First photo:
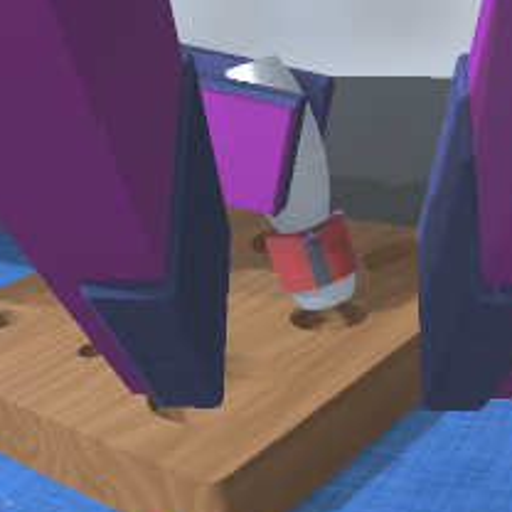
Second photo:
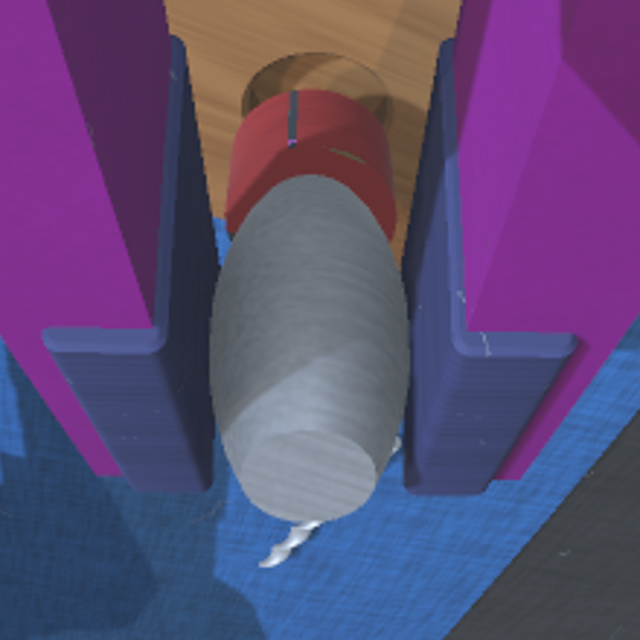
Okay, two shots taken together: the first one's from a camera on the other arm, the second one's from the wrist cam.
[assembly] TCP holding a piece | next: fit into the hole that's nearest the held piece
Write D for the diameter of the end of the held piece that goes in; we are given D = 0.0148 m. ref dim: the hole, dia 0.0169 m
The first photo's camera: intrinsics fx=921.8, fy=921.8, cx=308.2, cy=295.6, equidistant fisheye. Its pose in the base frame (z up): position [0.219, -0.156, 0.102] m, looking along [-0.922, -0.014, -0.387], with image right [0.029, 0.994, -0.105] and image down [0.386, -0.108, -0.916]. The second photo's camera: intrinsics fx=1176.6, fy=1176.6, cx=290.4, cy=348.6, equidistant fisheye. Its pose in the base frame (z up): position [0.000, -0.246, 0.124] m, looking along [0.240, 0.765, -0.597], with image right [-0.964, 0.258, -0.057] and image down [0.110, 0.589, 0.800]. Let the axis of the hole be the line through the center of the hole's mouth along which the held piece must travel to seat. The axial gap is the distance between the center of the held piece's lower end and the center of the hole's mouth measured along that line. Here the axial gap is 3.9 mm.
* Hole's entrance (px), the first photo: (330, 313)
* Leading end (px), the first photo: (327, 299)
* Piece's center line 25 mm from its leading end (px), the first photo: (294, 195)
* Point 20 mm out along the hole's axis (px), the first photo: (321, 231)
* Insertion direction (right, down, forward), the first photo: [0.11, 0.92, 0.39]
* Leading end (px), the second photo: (311, 133)
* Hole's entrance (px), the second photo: (317, 111)
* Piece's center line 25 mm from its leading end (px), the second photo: (310, 257)
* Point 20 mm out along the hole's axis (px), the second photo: (309, 232)
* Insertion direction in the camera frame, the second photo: [0.06, -0.80, 0.60]
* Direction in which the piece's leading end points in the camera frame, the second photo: [0.02, -0.66, 0.76]
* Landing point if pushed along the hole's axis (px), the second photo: (312, 111)
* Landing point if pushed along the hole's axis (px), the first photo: (329, 314)

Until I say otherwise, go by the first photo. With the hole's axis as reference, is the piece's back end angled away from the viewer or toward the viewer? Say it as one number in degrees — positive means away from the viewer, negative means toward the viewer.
+5

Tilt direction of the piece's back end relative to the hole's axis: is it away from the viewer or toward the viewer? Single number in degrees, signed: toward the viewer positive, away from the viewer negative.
-5

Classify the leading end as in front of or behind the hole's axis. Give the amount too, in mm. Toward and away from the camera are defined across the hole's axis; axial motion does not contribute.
0.5 mm in front

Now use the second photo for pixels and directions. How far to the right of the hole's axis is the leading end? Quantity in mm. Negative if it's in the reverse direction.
-0.6

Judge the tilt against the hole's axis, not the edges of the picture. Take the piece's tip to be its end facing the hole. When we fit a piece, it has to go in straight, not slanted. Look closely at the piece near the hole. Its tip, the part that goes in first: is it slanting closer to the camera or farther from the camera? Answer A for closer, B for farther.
B

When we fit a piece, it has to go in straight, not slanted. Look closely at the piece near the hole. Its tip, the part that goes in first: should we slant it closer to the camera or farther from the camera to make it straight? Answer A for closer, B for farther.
A
